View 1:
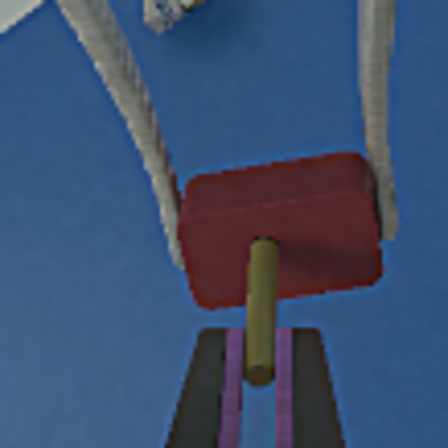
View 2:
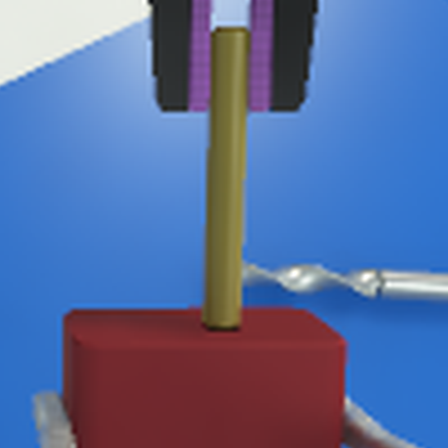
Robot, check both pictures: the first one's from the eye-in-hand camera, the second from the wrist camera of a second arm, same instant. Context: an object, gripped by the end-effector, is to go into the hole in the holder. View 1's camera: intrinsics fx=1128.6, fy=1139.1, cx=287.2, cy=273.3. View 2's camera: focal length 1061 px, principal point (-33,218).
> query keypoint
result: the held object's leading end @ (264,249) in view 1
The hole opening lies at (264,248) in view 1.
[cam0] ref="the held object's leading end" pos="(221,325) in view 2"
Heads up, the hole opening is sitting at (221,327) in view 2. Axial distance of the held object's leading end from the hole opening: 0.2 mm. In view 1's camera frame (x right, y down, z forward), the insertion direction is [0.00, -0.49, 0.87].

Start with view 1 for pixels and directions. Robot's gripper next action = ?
It's lined up and straight, so push it straight in.
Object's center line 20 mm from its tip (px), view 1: (261,314)
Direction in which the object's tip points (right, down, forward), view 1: [0.00, -0.49, 0.87]
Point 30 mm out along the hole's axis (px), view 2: (228,79)
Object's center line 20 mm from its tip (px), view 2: (226,162)
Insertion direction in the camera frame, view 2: [0.01, 0.99, 0.15]
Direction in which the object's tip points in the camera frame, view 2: [0.01, 0.99, 0.16]
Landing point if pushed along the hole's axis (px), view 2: (220,326)
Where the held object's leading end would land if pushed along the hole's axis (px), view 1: (264,248)
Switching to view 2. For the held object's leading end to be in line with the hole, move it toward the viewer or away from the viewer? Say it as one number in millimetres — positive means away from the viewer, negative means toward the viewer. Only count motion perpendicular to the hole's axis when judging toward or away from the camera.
0
